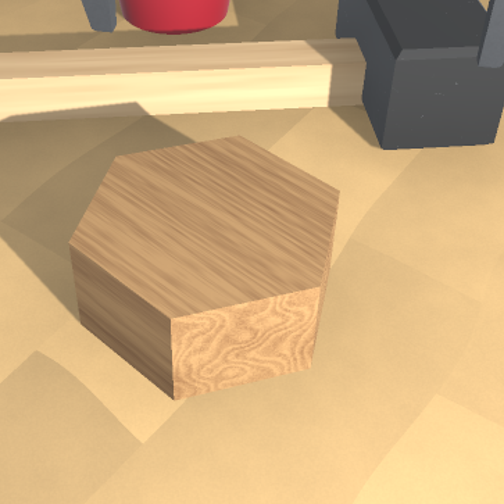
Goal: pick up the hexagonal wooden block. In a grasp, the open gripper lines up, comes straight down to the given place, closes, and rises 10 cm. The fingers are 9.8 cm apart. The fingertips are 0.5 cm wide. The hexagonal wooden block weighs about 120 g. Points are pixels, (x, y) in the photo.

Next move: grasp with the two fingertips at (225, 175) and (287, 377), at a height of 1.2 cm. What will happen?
It's held firmly, and lifts cleanly.
